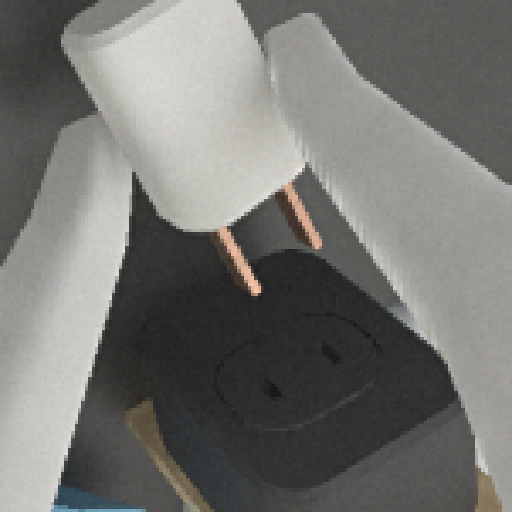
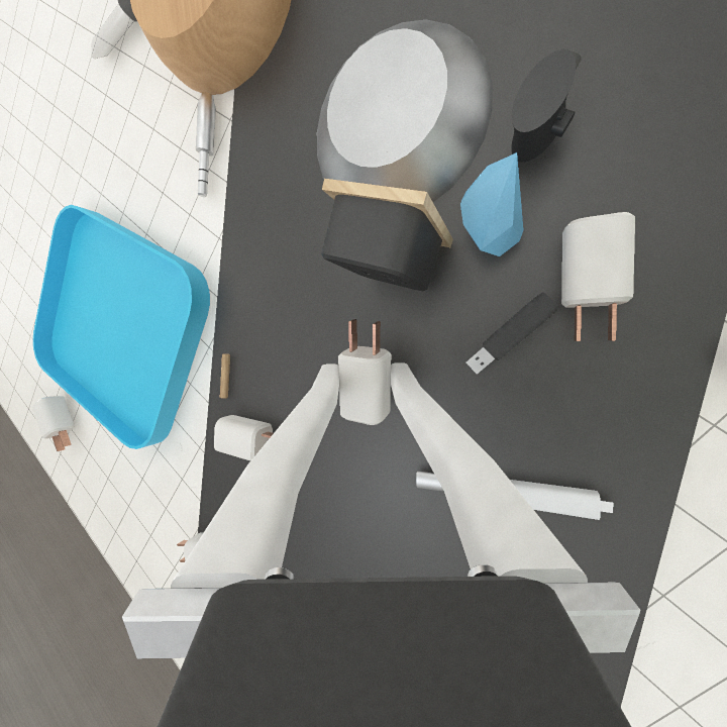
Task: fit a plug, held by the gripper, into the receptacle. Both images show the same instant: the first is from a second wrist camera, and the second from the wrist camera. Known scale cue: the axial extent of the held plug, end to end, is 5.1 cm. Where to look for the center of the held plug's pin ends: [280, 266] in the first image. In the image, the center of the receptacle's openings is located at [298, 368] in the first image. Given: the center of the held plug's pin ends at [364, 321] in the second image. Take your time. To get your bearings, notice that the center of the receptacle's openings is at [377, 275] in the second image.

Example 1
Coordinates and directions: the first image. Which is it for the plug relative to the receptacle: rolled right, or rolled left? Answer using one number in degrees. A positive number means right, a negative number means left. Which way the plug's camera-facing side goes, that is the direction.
-1

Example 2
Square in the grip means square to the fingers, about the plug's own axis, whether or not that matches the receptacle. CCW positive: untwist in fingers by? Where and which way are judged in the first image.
-26°

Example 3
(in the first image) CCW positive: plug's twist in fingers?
+26°

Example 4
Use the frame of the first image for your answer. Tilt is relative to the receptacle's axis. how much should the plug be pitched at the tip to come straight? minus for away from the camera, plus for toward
-9°

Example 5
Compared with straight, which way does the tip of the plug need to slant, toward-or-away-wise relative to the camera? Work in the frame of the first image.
Away from the camera

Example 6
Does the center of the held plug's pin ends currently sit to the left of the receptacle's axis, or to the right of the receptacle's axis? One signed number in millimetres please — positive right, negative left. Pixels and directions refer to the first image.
0.1

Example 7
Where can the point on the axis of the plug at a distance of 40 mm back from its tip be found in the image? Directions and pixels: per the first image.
[168, 60]

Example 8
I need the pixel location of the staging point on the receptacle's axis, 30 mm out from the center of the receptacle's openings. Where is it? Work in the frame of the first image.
[273, 230]

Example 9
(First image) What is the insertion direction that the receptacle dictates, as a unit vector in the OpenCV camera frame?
[0.18, 0.86, 0.47]

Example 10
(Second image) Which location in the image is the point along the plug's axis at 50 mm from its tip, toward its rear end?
[365, 412]

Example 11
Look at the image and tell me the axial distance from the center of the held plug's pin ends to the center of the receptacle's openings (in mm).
22.4 mm

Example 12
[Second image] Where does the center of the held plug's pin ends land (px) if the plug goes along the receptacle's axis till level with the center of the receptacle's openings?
[377, 275]

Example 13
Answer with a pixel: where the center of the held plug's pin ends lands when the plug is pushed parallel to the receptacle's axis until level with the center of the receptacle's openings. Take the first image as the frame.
[298, 367]

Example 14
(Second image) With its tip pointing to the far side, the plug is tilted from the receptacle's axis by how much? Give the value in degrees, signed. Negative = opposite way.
-10
